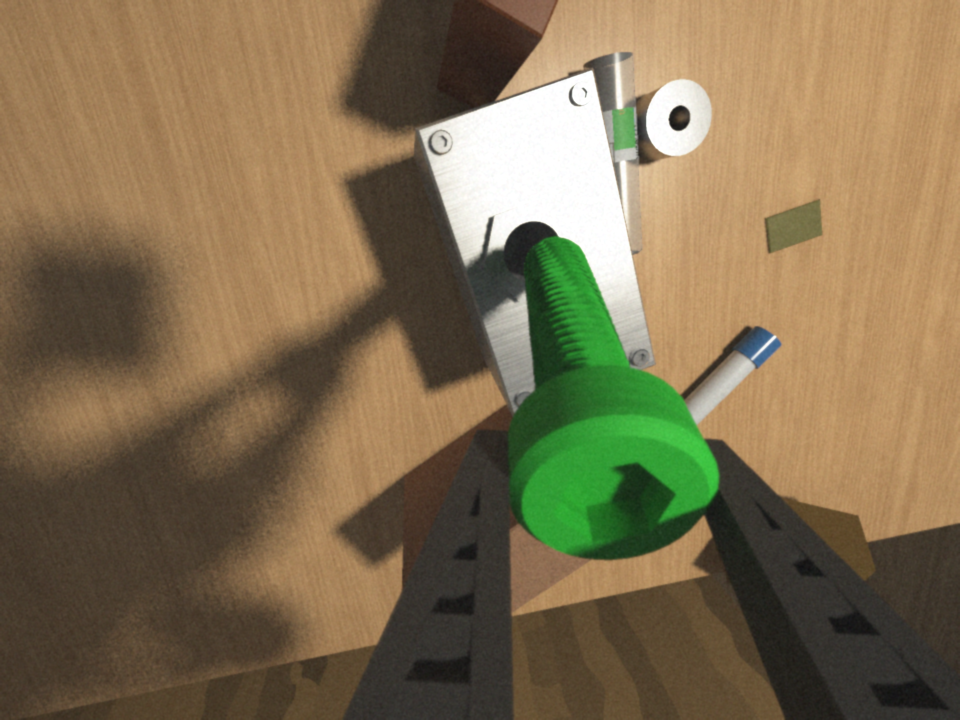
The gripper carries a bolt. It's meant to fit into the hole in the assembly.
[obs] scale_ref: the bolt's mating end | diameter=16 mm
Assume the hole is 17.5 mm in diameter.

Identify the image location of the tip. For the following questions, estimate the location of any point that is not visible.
[554, 265]
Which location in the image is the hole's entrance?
[533, 252]
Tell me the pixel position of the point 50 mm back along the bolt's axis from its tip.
[583, 381]
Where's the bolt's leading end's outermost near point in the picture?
[528, 255]
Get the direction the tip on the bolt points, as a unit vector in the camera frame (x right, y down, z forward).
[0.04, -0.54, 0.84]
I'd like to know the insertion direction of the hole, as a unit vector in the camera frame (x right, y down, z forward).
[-0.14, -0.30, 0.94]
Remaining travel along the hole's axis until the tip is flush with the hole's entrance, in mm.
Unclear from nearly end-on: roughly 13 to 28 mm. A look from the side would help.
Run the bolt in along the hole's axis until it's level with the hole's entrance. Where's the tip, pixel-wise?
[535, 258]
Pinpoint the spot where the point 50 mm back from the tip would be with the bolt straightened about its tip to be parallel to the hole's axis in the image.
[649, 301]
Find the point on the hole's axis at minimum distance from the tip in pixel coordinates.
[552, 258]
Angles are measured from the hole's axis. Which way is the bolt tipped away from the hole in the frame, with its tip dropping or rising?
rising
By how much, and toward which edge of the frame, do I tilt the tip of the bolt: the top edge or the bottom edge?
18° toward the bottom edge
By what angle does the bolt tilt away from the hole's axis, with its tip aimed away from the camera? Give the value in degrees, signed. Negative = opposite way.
5
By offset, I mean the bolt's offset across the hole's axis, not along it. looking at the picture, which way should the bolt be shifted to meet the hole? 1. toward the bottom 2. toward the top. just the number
2
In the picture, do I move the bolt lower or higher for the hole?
Move it higher in the picture.
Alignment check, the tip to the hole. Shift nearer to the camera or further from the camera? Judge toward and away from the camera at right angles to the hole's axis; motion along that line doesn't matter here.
Nearer
